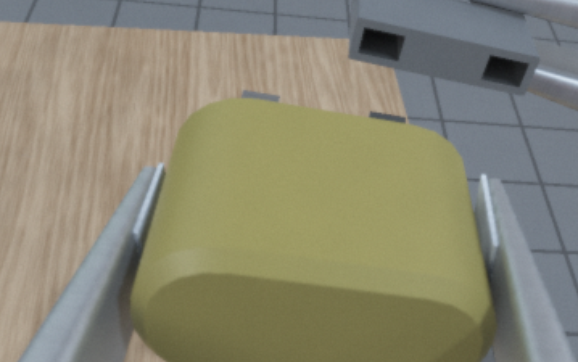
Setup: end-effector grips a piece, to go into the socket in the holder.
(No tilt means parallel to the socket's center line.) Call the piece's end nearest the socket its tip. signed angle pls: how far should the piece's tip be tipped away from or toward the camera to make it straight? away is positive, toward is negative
+1.5°
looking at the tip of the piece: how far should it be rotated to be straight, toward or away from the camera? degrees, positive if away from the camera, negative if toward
+1.5°
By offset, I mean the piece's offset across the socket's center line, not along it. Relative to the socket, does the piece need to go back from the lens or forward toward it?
Forward toward the lens, 7.4 mm.
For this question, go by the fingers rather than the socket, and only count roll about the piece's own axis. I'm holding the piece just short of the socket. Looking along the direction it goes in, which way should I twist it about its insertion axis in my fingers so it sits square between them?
Counterclockwise
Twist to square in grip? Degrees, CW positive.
-10.3°
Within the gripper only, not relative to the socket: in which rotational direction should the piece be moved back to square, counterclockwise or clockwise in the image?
Counterclockwise
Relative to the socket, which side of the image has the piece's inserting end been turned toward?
Left
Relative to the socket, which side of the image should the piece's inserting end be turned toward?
Right
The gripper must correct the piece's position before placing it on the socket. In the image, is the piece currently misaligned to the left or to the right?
To the left
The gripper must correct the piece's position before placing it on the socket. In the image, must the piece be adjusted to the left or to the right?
To the right
